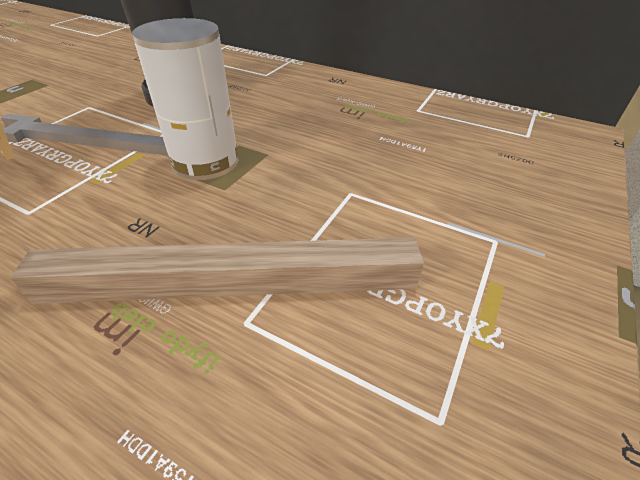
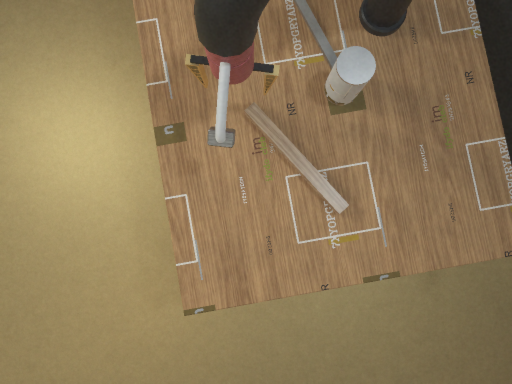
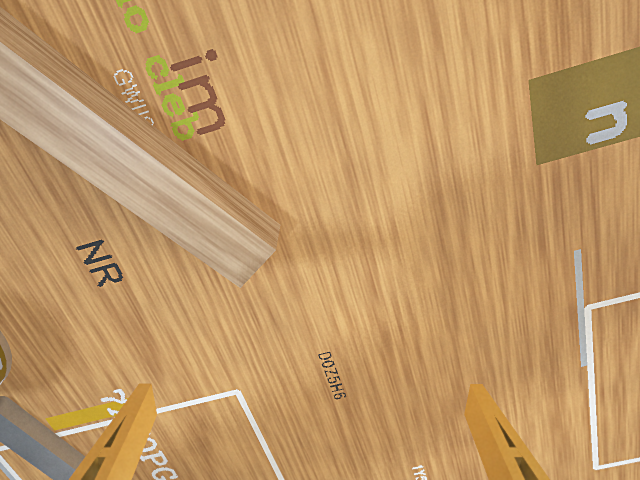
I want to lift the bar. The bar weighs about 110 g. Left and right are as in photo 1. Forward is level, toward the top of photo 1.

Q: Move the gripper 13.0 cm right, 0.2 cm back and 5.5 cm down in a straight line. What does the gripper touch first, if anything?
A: Nothing
